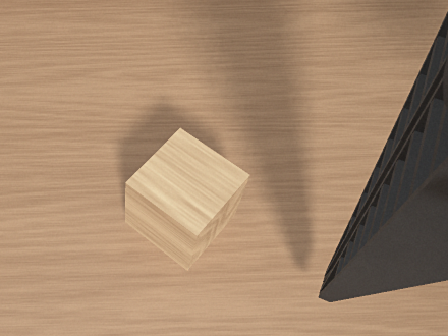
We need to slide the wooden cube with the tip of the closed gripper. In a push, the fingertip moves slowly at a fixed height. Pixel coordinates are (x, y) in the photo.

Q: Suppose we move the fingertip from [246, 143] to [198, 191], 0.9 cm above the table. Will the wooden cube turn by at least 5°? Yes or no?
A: No
